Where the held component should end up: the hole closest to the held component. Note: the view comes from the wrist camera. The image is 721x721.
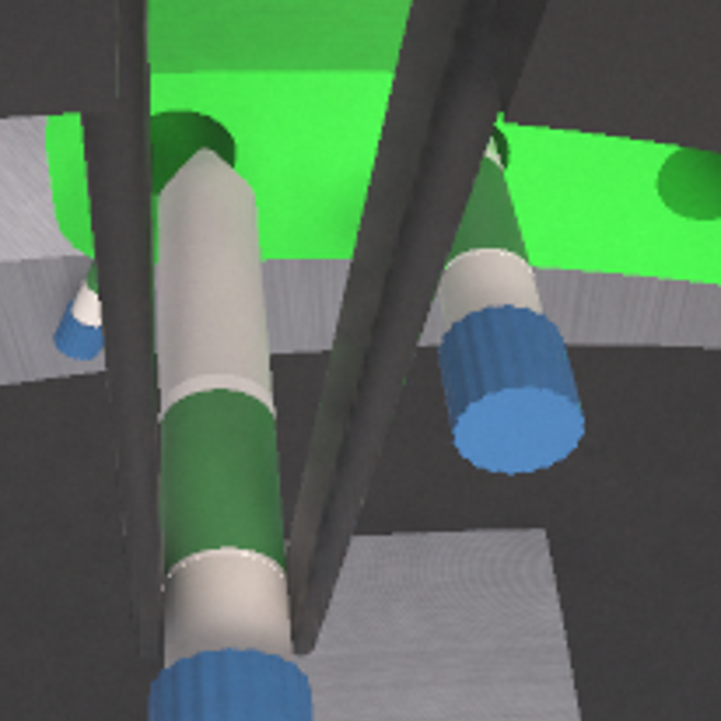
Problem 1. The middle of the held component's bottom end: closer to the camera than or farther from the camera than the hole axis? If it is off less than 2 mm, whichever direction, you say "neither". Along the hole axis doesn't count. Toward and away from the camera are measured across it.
closer

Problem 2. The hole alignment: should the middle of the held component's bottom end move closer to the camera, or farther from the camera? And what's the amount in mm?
5 mm farther

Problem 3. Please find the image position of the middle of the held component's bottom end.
(204, 158)

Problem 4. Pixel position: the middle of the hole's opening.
(178, 154)

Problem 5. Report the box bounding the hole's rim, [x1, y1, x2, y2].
[119, 110, 236, 197]

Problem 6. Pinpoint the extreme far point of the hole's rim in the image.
(180, 197)

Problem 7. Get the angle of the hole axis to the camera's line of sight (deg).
35

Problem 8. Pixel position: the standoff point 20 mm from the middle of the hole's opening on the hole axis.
(180, 235)

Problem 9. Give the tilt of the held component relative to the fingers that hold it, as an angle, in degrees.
74

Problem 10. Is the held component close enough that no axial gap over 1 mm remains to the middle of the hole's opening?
no

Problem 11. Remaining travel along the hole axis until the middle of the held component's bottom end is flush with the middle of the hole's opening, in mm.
8 mm

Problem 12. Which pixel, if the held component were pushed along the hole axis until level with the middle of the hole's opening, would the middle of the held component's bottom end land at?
(203, 128)

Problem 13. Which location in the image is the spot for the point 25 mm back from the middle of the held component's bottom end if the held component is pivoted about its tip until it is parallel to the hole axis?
(210, 266)
